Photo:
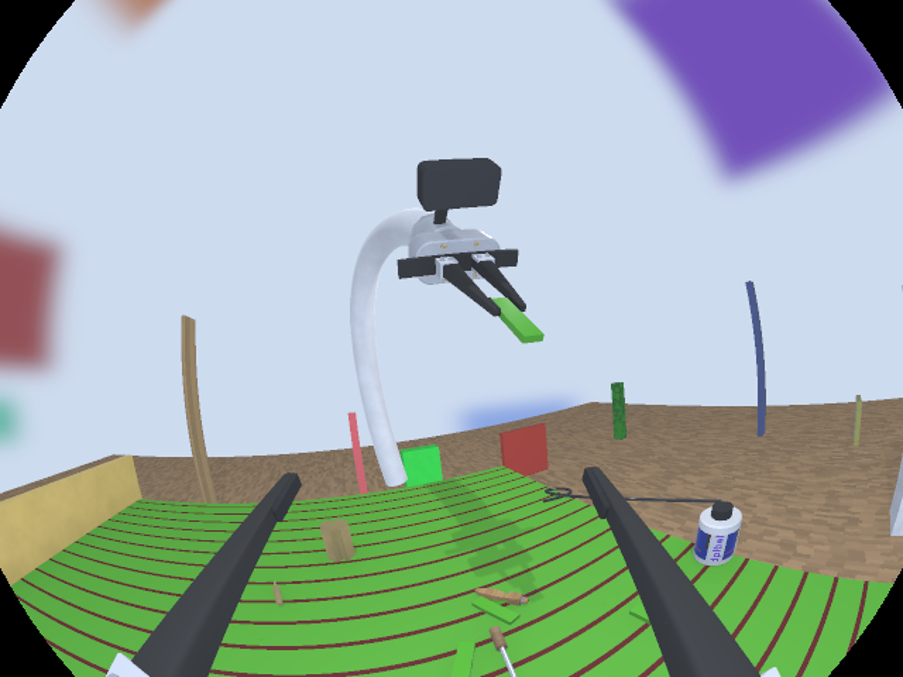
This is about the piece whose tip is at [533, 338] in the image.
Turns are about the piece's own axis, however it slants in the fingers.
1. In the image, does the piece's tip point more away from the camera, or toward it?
toward
